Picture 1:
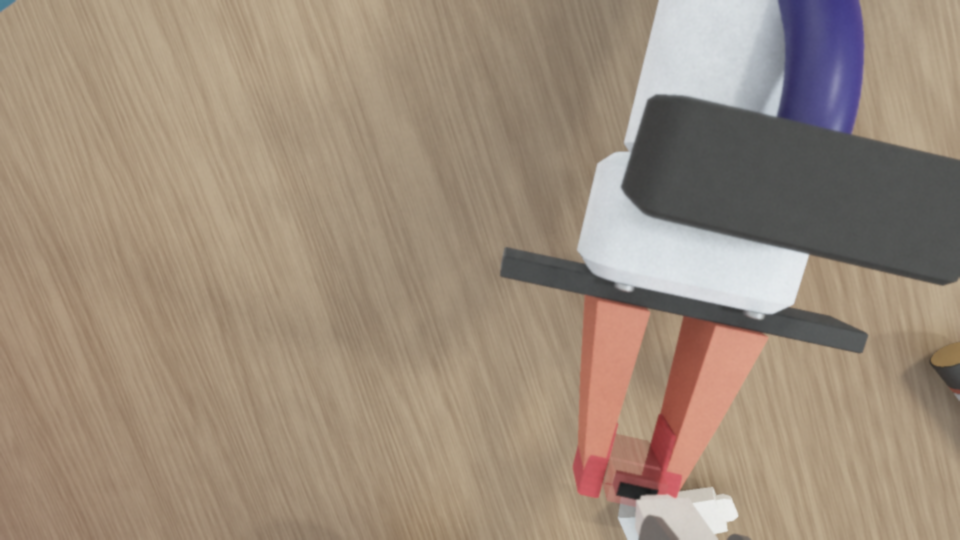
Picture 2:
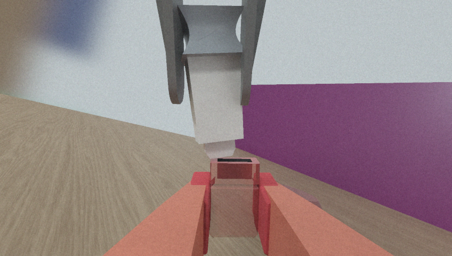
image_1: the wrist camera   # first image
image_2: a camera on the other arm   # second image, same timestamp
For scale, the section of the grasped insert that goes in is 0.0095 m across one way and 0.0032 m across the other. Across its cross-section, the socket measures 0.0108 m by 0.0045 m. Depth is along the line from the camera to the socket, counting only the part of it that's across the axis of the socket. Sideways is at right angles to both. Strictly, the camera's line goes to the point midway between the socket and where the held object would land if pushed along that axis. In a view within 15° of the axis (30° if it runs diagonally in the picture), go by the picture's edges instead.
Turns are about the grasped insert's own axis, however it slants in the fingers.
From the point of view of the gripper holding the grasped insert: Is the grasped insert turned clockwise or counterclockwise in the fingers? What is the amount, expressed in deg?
counterclockwise, 13 degrees
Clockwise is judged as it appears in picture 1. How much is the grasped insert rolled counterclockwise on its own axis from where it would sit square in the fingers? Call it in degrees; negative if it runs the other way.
13
